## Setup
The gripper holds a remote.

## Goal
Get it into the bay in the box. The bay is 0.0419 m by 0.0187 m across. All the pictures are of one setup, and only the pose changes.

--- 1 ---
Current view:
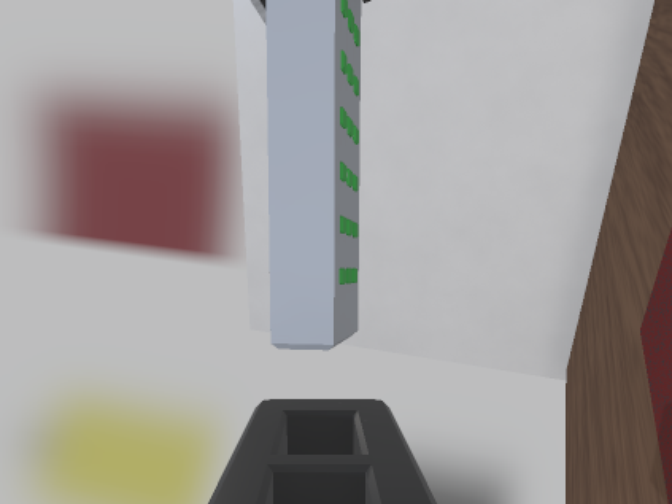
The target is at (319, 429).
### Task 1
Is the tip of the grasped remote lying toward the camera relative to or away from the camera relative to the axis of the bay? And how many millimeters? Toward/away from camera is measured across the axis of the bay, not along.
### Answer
12.0 mm away
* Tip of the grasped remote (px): (318, 341)
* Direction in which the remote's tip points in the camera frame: [0.00, 0.99, 0.17]

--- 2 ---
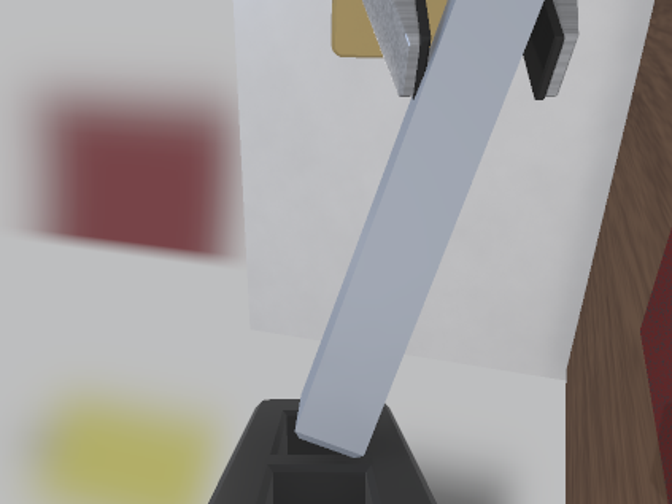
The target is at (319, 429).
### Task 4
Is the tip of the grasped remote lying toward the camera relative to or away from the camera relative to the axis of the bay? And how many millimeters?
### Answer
8.5 mm toward
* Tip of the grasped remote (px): (326, 427)
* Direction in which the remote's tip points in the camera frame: [-0.35, 0.92, 0.17]

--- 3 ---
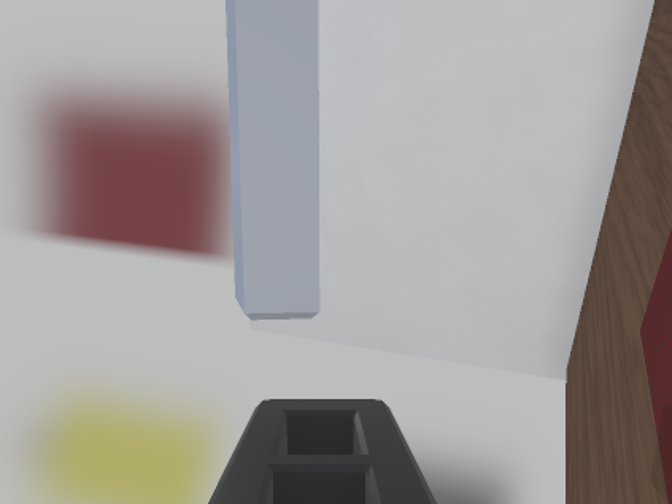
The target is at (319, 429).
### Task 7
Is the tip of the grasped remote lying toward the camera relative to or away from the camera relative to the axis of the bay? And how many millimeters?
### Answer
7.9 mm toward
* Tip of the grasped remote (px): (272, 310)
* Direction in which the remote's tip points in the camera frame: [0.00, 0.98, 0.22]

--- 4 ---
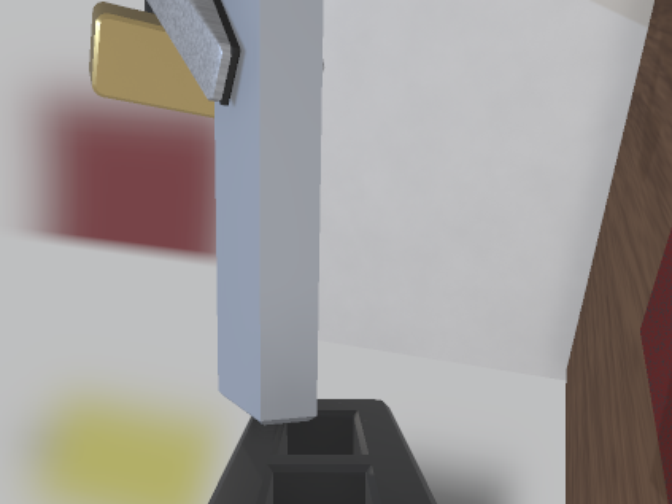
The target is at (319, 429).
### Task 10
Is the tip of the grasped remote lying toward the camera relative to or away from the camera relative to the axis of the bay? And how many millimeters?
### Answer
18.9 mm away
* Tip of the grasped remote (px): (263, 407)
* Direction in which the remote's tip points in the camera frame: [-0.02, 0.98, 0.19]

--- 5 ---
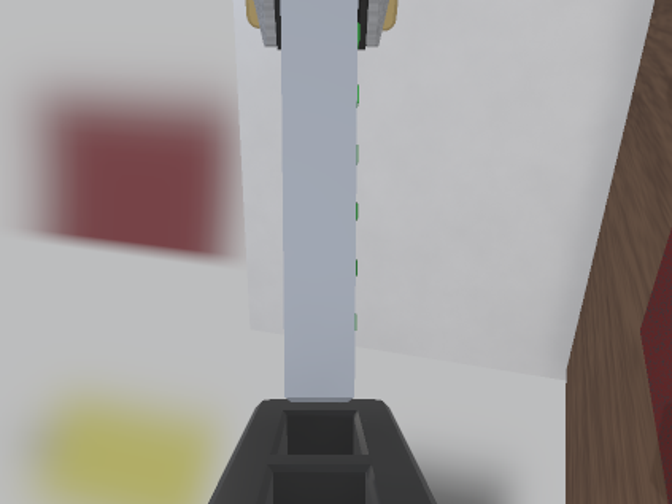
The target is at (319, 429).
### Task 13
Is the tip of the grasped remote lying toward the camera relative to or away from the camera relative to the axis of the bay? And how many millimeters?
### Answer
0.0 mm
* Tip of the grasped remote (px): (319, 388)
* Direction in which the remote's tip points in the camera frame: [0.00, 0.99, 0.17]

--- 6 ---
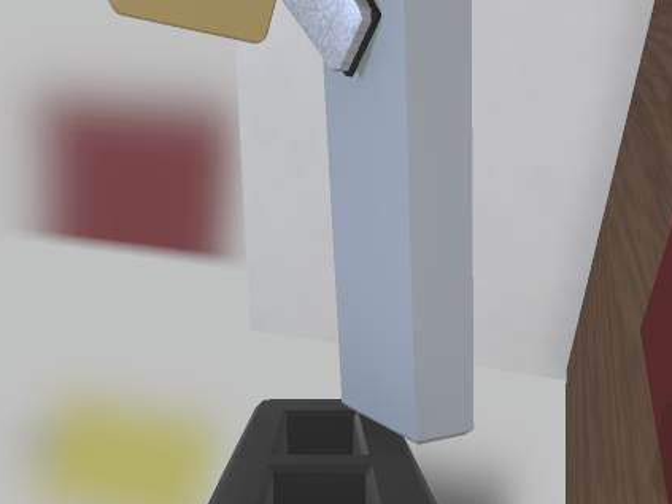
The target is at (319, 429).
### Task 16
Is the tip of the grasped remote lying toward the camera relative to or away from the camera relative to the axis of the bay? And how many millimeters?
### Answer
1.4 mm away
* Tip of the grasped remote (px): (402, 420)
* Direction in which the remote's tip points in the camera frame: [0.06, 0.97, 0.24]

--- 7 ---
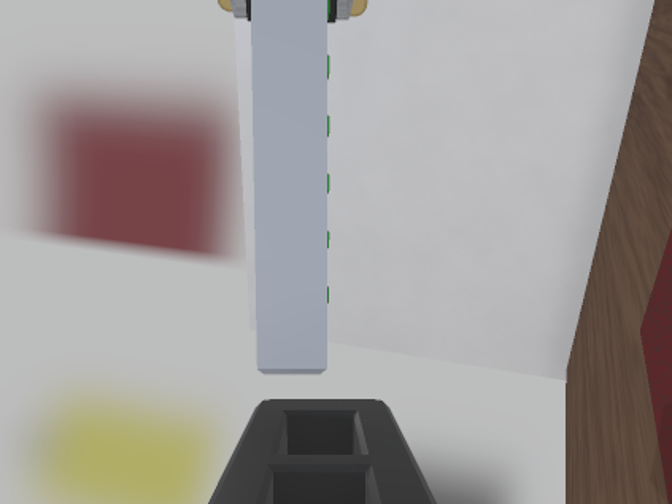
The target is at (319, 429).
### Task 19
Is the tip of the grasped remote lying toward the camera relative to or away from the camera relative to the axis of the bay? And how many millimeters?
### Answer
0.7 mm away
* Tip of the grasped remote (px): (292, 363)
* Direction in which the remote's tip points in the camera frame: [0.00, 0.99, 0.17]

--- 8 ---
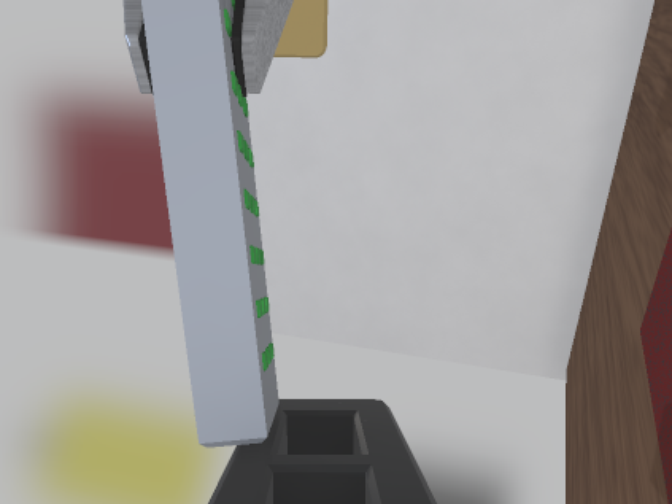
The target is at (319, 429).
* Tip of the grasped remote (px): (244, 426)
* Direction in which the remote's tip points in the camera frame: [0.09, 0.98, 0.17]
